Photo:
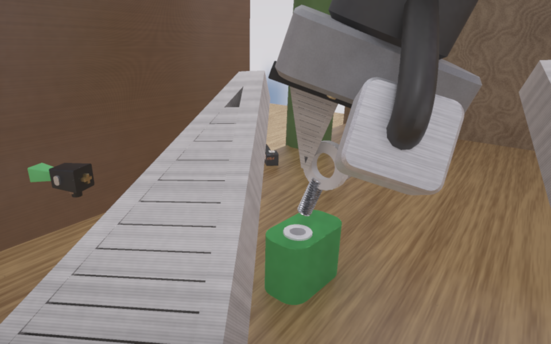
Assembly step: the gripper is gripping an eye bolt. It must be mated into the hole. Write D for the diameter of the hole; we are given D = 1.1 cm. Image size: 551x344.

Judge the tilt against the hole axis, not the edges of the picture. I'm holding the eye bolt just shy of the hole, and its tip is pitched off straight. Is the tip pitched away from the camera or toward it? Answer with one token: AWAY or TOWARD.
AWAY
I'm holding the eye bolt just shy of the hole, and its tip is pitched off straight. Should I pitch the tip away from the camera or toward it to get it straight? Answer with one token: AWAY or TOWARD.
TOWARD
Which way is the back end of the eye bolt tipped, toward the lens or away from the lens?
Toward the lens
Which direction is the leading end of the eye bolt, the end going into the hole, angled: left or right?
left
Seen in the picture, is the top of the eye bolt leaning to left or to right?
right
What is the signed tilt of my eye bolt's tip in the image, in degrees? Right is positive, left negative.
-18°
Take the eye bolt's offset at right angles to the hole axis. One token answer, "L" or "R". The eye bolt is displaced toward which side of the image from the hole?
R
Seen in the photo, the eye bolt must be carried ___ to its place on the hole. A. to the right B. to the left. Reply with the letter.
B
